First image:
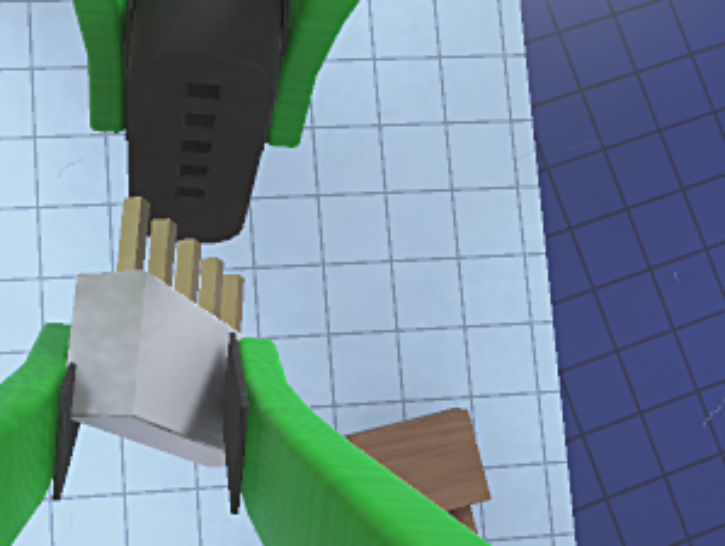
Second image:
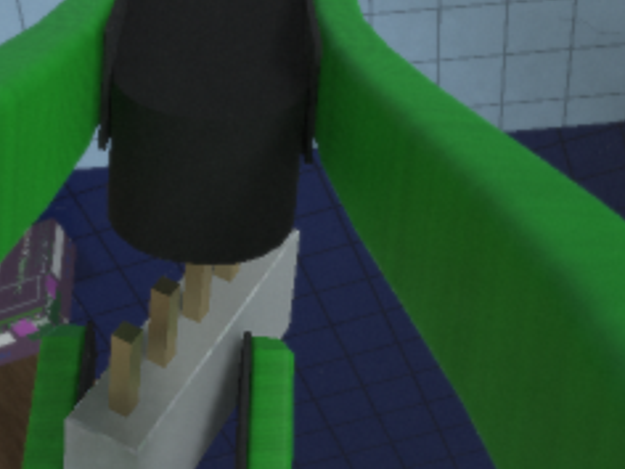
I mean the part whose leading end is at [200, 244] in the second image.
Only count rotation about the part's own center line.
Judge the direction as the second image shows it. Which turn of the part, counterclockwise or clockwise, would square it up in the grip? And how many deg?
Counterclockwise, 26 degrees
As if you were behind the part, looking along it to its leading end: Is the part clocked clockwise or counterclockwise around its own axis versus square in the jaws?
Counterclockwise
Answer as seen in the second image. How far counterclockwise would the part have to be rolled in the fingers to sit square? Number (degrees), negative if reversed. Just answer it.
+26
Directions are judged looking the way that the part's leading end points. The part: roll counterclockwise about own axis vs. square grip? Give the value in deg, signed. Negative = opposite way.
+26
